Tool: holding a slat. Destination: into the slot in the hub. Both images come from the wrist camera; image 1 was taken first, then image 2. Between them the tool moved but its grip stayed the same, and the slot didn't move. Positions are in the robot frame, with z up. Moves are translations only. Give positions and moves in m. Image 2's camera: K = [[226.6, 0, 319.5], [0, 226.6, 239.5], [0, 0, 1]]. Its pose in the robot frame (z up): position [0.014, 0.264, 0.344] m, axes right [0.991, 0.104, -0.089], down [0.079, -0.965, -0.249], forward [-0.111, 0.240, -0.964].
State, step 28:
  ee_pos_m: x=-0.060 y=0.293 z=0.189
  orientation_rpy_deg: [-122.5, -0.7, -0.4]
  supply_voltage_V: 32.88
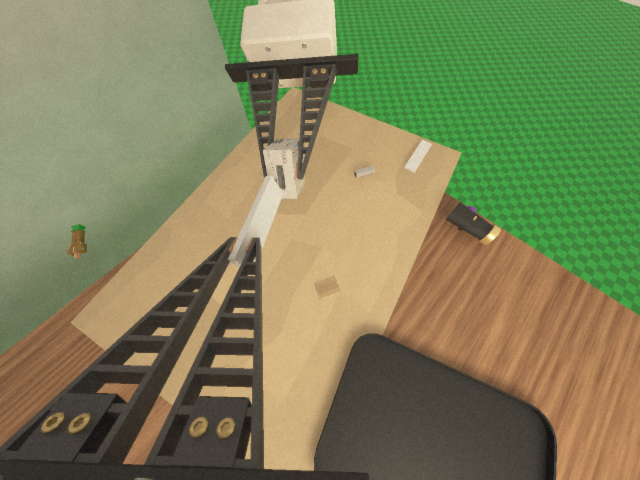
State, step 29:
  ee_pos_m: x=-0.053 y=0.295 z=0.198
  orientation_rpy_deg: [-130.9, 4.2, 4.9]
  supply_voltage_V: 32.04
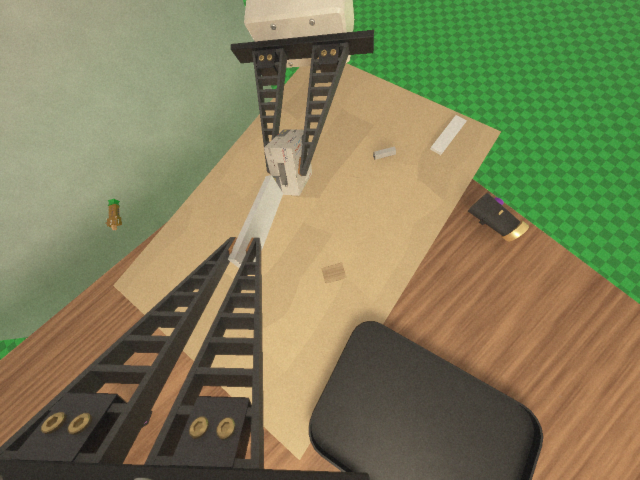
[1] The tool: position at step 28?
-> x=-0.060 y=0.293 z=0.189
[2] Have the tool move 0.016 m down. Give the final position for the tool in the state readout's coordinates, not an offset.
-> x=-0.053 y=0.295 z=0.182
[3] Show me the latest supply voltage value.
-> 32.04 V
